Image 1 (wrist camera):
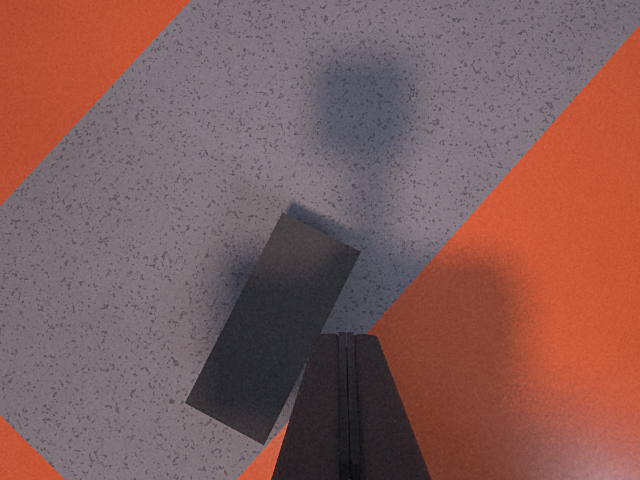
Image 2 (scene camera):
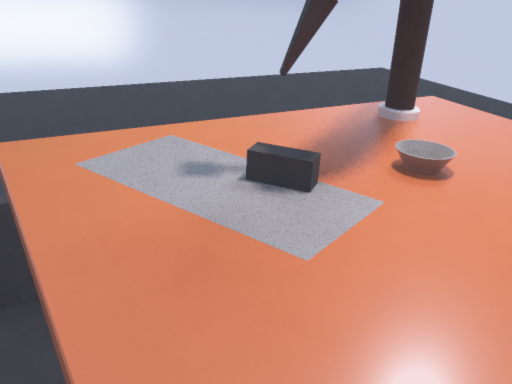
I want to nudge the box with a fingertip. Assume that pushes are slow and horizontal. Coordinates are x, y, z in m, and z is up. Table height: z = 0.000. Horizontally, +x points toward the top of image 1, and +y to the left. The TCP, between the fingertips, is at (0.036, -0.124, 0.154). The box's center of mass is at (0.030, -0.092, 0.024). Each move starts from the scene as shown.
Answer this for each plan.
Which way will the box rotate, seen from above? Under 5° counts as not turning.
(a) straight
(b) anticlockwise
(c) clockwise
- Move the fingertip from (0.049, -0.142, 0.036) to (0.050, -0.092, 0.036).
b
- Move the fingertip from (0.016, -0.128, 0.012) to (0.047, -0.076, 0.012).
b
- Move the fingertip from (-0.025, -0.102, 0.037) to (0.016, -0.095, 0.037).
c
